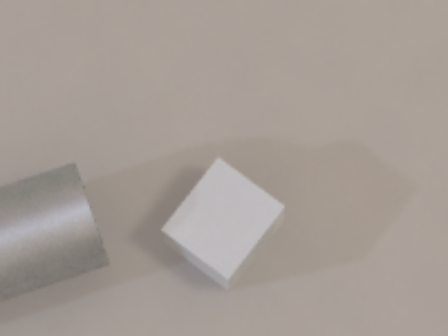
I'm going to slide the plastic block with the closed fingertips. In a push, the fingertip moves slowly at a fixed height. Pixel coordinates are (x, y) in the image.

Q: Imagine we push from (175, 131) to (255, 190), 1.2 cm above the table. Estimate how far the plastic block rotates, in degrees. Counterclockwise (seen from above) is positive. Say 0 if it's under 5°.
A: -50
